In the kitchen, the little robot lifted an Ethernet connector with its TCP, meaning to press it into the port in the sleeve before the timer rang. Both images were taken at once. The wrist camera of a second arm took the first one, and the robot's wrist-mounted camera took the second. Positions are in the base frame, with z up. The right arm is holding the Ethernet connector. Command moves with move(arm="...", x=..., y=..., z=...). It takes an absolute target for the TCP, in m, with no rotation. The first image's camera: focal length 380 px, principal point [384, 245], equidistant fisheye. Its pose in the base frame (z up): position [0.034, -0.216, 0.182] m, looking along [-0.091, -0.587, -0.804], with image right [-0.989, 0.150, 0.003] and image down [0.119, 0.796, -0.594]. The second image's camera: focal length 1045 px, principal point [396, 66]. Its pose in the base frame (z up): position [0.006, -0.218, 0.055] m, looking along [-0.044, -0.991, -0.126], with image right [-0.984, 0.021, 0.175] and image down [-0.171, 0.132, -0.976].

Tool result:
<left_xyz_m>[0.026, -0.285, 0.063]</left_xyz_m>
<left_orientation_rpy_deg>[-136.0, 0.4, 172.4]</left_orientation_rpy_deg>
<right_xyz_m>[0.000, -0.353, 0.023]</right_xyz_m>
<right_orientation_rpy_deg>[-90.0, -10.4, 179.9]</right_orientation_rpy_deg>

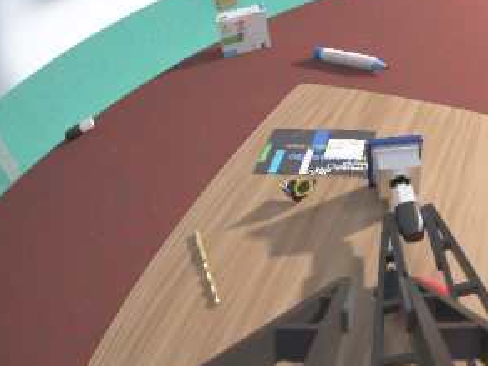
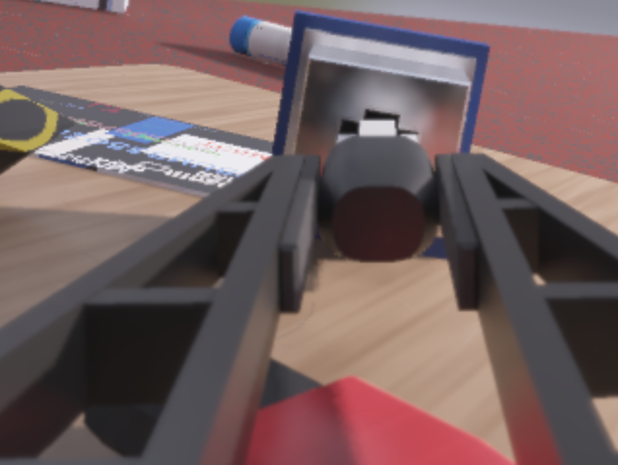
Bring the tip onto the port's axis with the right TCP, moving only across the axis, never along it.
move(arm="right", x=0.000, y=-0.353, z=0.023)
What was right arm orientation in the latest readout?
[-90.0, -10.4, 179.9]
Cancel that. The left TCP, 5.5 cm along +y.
move(arm="left", x=0.026, y=-0.230, z=0.063)
